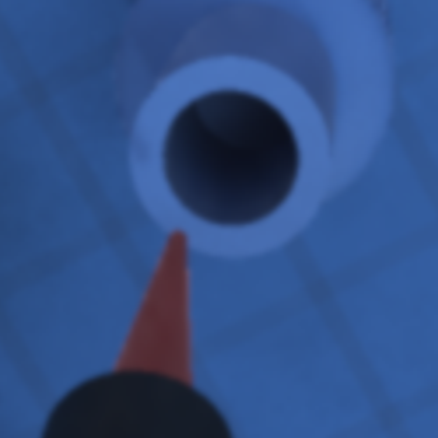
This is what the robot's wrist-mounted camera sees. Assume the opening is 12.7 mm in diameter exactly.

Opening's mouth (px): (230, 158)
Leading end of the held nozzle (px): (178, 238)
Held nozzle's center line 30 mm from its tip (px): (148, 403)
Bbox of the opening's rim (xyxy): [162, 89, 299, 225]
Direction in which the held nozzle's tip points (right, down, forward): [0.00, -0.54, 0.84]
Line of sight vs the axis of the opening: 12°
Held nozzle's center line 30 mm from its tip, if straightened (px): (143, 332)
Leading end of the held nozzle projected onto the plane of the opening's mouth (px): (184, 222)

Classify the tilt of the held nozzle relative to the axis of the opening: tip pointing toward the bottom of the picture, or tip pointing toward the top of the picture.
Up

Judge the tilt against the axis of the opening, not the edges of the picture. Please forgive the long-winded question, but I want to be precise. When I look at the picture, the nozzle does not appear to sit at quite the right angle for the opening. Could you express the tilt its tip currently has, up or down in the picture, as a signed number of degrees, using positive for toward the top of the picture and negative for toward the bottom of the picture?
+11°

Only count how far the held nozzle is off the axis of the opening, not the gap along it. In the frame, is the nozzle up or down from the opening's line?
It's down from the line in the frame.

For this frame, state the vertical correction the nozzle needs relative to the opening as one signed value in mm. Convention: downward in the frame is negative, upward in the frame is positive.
+6 mm

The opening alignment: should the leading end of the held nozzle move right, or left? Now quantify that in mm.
Right, 4 mm
